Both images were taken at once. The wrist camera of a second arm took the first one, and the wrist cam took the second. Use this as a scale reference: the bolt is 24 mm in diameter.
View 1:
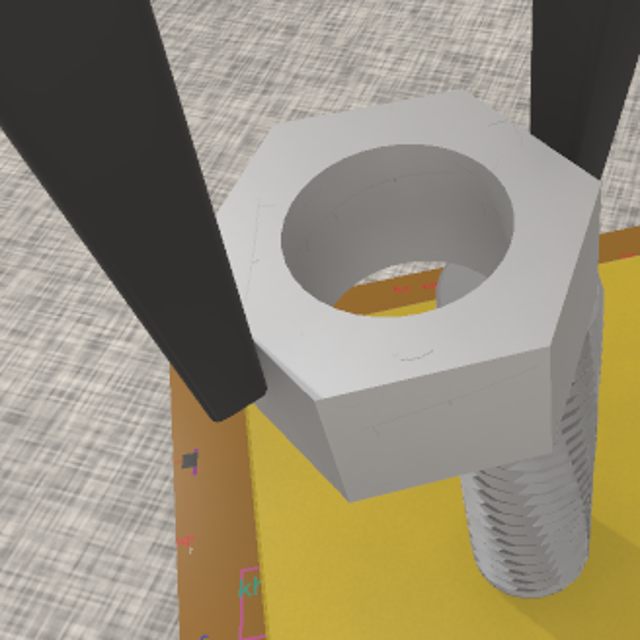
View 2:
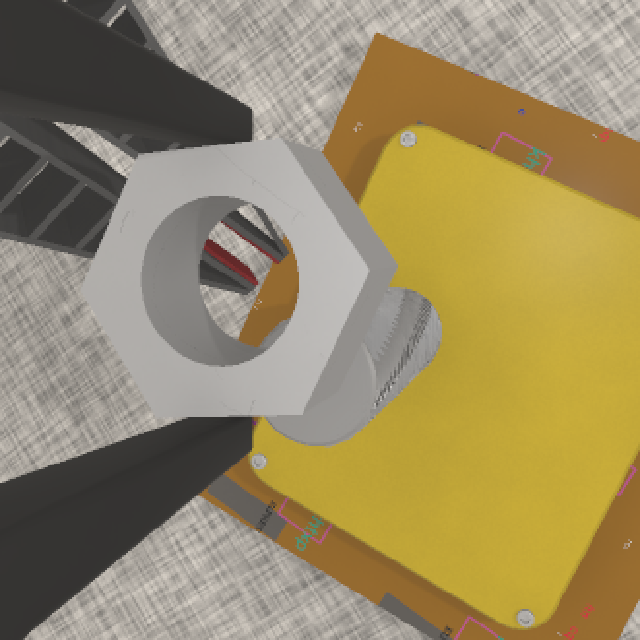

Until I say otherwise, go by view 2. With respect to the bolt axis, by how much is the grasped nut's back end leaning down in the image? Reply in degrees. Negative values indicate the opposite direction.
0
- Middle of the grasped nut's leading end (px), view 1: (419, 338)
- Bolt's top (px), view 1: (519, 287)
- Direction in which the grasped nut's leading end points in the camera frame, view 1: [0.01, 0.65, 0.76]
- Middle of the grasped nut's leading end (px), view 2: (266, 274)
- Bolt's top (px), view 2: (311, 381)
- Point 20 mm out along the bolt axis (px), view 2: (274, 403)
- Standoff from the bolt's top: 10 mm
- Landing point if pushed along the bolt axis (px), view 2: (286, 272)
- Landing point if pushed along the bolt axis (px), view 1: (428, 386)
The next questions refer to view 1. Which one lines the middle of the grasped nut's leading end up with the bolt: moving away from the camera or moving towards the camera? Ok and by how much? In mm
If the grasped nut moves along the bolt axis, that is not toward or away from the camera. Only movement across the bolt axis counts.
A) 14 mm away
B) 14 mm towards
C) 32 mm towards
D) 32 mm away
A
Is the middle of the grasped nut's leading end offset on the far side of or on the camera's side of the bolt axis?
Camera's side
